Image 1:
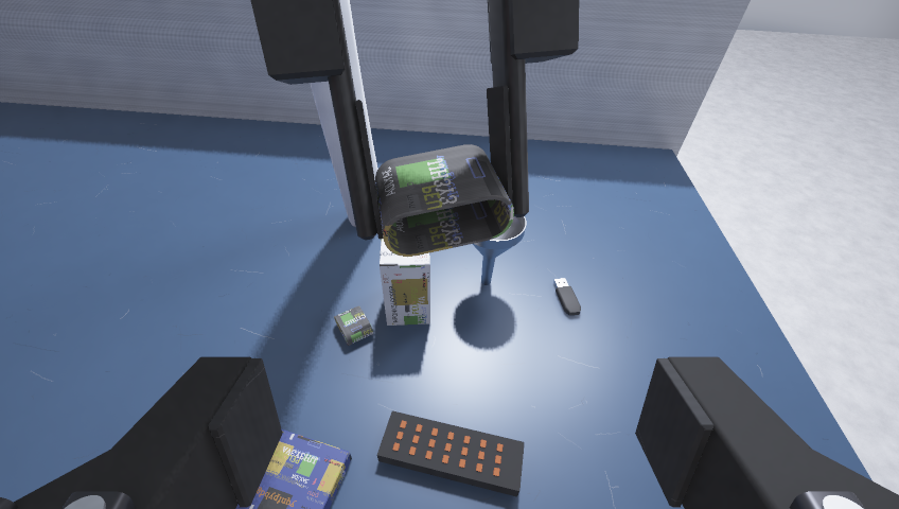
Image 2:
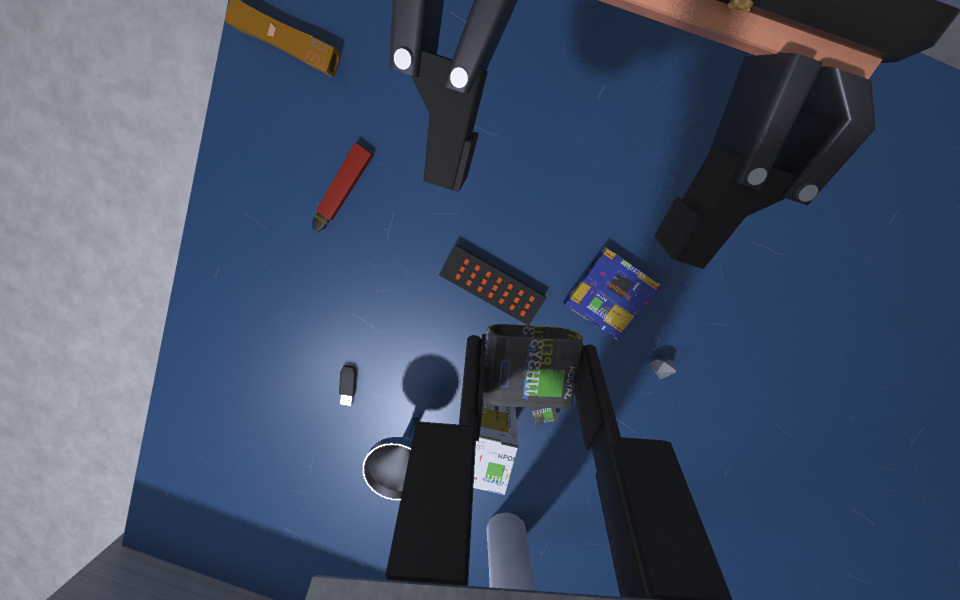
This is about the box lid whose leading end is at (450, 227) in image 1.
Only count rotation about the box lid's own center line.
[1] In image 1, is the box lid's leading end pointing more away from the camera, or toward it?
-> toward

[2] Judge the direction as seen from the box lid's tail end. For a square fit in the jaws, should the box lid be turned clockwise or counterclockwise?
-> counterclockwise

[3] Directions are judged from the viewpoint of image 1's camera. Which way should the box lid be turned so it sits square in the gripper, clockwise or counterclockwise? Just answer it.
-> clockwise
